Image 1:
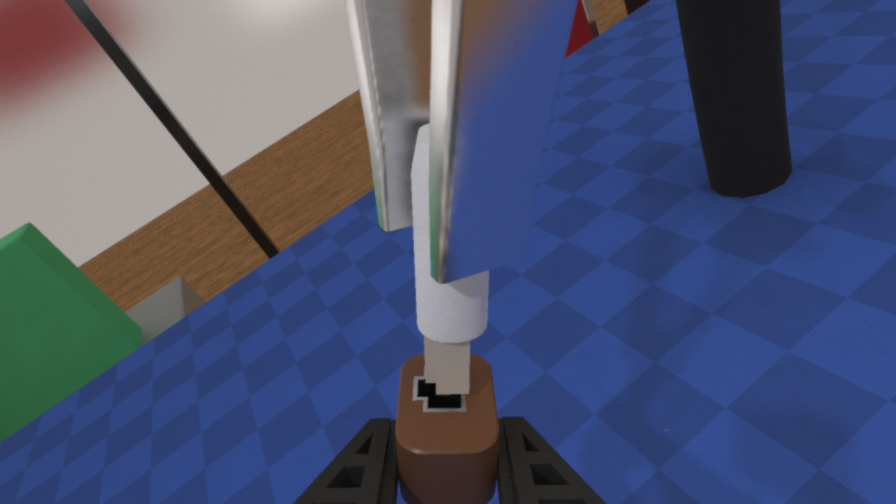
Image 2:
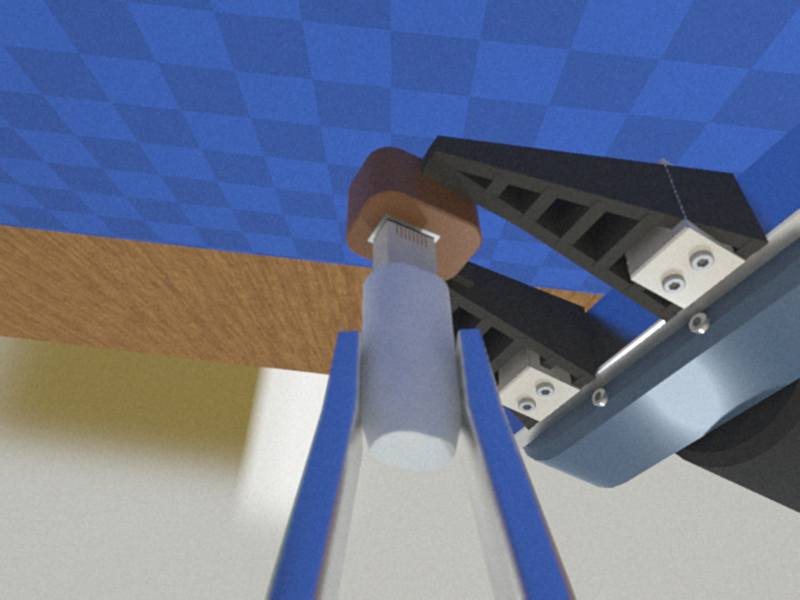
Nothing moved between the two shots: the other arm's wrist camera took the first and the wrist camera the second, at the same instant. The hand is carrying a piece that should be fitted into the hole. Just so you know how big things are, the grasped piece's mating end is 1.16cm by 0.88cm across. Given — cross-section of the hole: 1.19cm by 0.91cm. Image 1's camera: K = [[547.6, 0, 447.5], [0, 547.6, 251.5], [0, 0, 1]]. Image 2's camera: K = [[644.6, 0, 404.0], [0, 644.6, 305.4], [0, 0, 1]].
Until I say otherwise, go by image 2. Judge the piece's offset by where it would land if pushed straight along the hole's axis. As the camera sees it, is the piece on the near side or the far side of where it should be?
the near side
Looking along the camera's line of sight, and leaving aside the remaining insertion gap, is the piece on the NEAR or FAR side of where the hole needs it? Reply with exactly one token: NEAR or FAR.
NEAR
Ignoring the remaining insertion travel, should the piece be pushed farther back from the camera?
Yes.
